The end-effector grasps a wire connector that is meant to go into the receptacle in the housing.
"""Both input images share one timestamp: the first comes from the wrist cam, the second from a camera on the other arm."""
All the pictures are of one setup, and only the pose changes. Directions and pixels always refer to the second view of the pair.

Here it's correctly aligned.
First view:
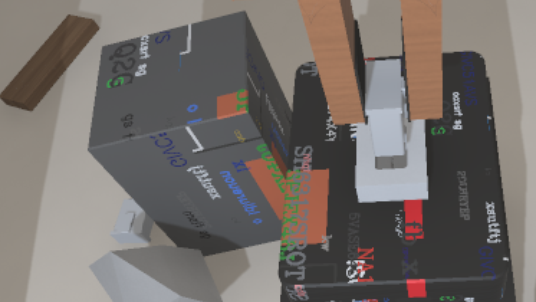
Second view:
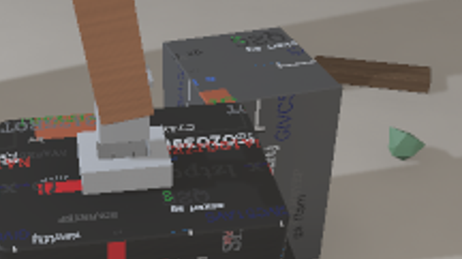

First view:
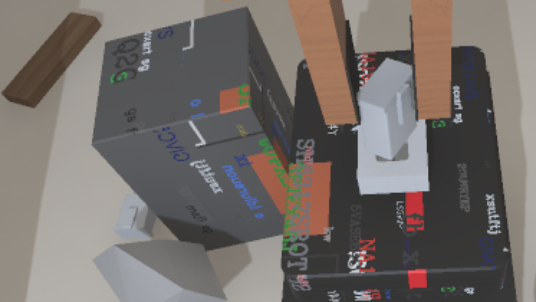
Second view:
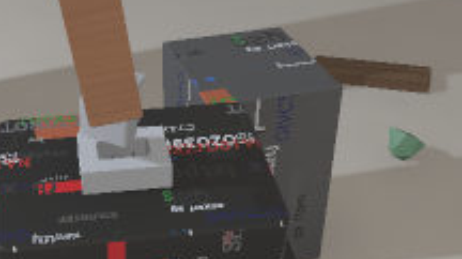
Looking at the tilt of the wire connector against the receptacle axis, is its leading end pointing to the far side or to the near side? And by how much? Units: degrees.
1 degree to the near side
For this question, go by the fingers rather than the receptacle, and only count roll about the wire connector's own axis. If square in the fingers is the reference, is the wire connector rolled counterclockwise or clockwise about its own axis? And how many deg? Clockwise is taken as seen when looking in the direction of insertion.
31 degrees clockwise
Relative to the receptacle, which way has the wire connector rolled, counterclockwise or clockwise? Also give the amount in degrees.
31 degrees clockwise
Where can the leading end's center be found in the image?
(108, 134)
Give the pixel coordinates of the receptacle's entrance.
(123, 148)
